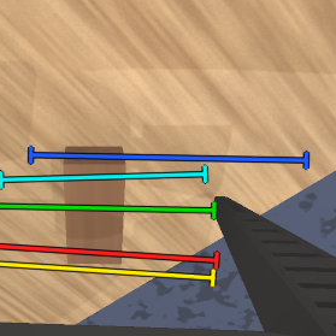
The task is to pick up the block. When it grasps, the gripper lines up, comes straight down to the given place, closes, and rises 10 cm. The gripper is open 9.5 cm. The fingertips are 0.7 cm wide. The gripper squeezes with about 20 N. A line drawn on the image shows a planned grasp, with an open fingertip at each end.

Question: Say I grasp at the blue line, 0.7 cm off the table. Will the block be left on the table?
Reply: Yes.
